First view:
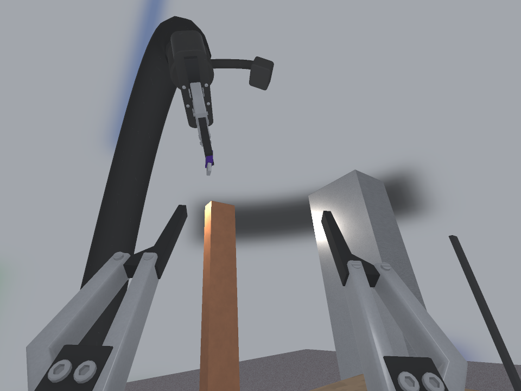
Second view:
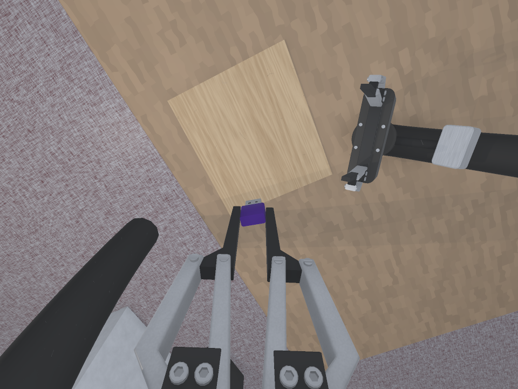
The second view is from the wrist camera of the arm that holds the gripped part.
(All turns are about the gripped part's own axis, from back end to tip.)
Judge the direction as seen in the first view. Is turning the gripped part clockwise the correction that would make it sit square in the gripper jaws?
No

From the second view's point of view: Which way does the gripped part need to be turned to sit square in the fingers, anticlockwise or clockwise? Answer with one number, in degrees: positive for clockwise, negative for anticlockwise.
13.2
